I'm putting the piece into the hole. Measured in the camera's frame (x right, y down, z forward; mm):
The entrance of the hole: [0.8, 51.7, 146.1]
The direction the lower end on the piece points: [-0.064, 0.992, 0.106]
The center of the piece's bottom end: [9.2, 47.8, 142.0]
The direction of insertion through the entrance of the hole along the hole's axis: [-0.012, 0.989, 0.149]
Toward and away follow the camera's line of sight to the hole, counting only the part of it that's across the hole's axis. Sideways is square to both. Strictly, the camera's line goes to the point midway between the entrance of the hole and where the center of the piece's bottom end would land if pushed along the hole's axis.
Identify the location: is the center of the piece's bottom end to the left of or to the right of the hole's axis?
right
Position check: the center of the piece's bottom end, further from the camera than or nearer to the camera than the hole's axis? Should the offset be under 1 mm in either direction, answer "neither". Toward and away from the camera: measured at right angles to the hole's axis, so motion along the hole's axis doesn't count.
nearer
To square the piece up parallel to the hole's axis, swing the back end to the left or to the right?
left
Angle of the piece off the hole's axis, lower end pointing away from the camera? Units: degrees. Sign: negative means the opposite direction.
-3
